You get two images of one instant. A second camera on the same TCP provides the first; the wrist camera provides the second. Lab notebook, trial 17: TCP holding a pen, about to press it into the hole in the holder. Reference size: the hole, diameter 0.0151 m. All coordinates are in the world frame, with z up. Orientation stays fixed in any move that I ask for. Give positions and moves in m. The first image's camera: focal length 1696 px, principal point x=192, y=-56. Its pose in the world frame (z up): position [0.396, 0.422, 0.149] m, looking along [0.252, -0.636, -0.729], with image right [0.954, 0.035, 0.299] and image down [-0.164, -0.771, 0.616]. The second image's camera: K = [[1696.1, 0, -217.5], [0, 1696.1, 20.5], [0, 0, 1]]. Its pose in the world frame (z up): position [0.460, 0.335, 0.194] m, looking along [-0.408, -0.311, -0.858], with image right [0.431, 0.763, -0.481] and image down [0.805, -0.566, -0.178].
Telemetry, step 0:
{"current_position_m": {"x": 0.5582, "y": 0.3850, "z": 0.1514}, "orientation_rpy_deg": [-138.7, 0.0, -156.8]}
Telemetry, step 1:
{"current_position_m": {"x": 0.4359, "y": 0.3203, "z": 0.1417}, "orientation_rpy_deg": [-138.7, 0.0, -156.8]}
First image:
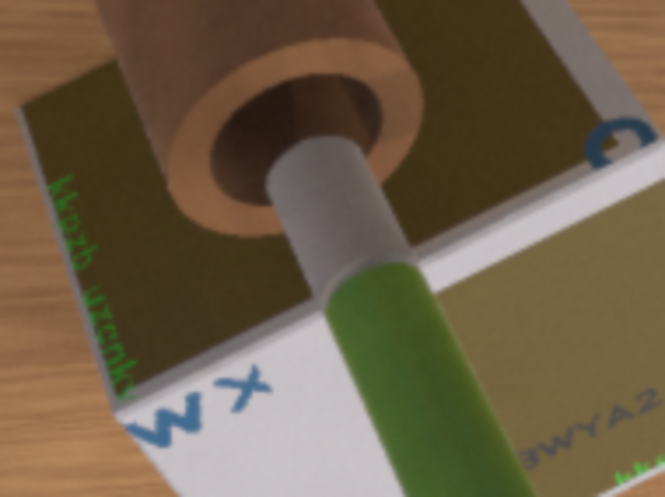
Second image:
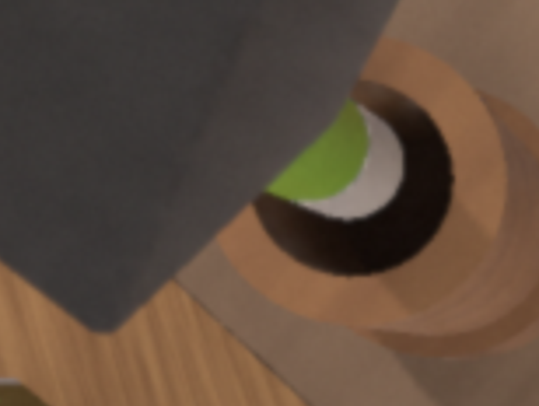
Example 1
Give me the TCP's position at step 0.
{"x": 0.5582, "y": 0.3850, "z": 0.1514}
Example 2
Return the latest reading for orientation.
[-138.7, 0.0, -156.8]
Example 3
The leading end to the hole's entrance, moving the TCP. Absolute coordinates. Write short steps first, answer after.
Now at {"x": 0.4359, "y": 0.3203, "z": 0.1417}
Move by {"x": 0.0001, "y": -0.0009, "z": -0.0033}
x: 0.4359 + 0.0001 = 0.4360
y: 0.3203 - 0.0009 = 0.3194
z: 0.1417 - 0.0033 = 0.1384
So: {"x": 0.4360, "y": 0.3194, "z": 0.1384}
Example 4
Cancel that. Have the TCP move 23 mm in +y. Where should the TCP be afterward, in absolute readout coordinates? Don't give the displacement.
{"x": 0.4359, "y": 0.3433, "z": 0.1417}
